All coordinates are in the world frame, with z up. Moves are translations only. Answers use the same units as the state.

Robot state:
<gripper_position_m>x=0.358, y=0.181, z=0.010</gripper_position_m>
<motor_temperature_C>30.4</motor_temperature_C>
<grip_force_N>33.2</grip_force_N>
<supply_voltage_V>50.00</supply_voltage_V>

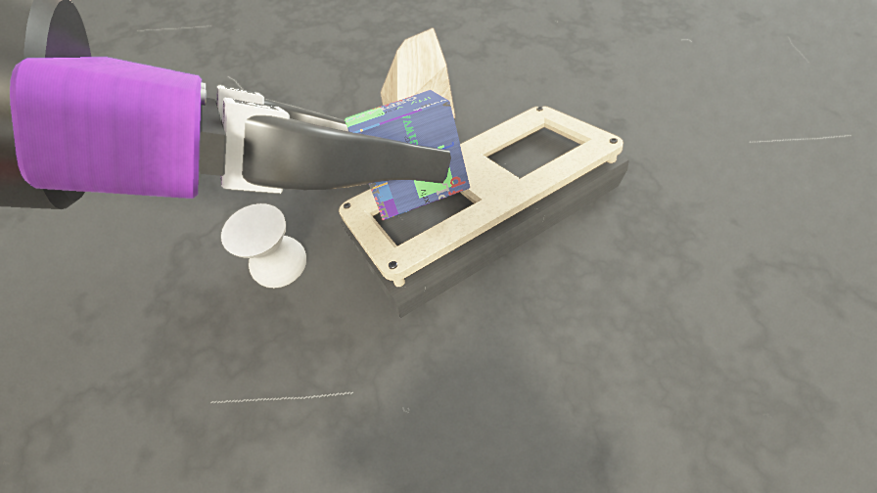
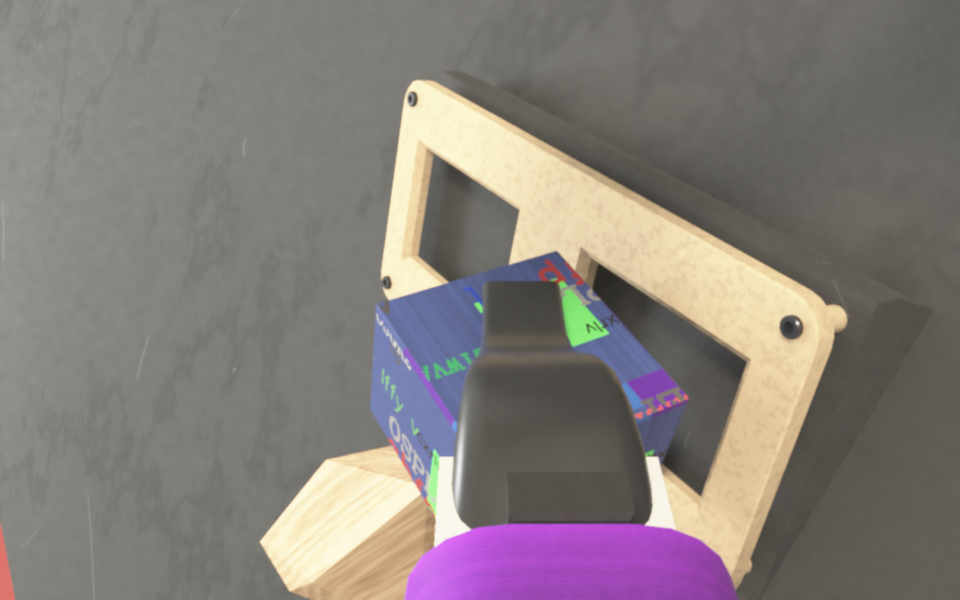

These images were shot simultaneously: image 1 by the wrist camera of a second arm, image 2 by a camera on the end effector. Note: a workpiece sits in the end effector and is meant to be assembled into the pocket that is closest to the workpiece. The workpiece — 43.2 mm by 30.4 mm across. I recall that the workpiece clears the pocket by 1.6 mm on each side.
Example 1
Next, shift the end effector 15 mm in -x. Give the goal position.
x=0.343, y=0.181, z=0.010
